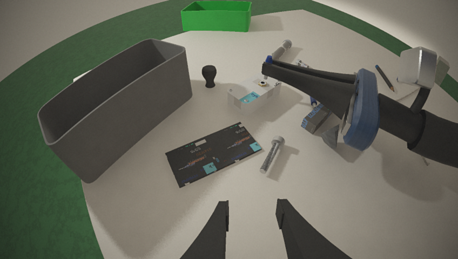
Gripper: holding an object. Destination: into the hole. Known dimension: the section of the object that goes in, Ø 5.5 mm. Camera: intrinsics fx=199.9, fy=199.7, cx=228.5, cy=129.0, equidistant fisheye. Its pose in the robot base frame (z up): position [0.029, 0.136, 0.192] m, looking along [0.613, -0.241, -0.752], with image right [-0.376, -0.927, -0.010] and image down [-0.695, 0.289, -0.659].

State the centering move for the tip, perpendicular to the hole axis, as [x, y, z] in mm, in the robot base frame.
[1.5, 2.8, 0.0]
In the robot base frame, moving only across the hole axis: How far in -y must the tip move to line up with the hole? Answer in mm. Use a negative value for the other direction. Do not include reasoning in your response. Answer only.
-2.8
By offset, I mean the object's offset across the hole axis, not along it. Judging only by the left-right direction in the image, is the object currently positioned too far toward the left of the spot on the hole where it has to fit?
No
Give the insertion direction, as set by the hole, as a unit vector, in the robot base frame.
[0.00, 0.00, -1.00]
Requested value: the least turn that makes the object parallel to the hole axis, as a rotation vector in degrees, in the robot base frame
[-2, 2, 0]
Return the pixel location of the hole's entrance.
(262, 82)
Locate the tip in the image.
(265, 78)
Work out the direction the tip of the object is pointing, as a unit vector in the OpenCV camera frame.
[-0.04, 0.64, 0.76]
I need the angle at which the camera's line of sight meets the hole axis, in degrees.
55°
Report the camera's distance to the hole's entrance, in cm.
29.2 cm
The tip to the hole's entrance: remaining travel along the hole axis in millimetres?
6.9 mm
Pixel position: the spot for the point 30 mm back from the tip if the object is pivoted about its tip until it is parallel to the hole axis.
(267, 60)
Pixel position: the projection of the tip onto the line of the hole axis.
(263, 78)
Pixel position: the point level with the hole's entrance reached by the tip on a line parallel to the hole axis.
(264, 82)
